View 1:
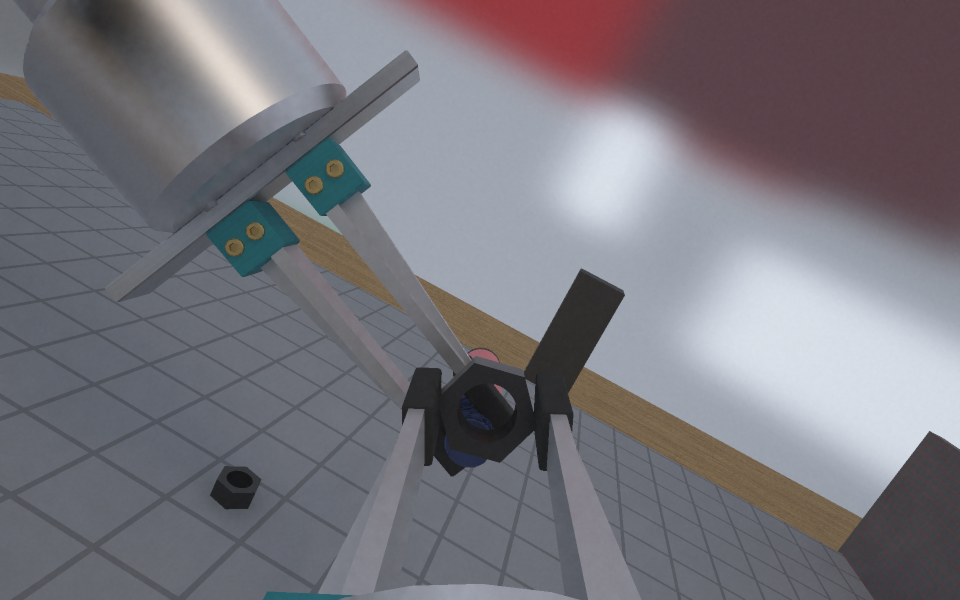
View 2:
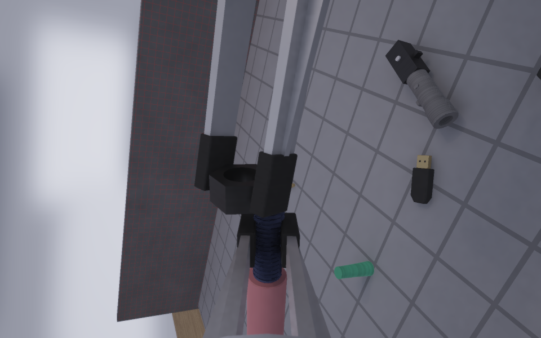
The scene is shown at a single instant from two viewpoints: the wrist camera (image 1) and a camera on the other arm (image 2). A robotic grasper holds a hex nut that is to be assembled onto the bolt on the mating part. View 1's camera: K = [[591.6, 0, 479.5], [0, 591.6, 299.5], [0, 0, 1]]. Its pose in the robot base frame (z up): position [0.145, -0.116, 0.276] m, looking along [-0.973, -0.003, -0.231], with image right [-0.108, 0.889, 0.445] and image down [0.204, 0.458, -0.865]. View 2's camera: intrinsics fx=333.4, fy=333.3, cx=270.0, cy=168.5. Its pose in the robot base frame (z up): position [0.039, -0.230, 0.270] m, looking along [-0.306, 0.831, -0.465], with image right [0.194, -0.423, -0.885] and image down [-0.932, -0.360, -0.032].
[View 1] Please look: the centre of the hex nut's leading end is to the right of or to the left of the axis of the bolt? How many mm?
5.8 mm right

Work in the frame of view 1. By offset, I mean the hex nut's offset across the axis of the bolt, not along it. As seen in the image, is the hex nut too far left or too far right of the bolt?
Too far right

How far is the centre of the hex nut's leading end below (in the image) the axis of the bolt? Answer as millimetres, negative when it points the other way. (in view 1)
-13.7

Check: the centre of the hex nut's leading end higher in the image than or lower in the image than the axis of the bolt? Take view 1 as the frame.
higher

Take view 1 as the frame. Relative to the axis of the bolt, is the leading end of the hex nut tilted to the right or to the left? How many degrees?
0.2° left
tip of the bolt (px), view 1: [469, 443]
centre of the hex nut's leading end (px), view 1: [487, 402]
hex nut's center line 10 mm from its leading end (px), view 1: [487, 410]
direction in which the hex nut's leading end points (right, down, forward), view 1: [0.02, -0.05, 1.00]
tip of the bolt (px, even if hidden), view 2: [269, 199]
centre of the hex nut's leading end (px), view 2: [242, 200]
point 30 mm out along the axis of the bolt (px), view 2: [271, 141]
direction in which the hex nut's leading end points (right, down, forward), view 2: [-0.03, 0.93, 0.37]
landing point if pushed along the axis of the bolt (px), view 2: [242, 206]
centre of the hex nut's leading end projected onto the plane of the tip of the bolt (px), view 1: [487, 400]
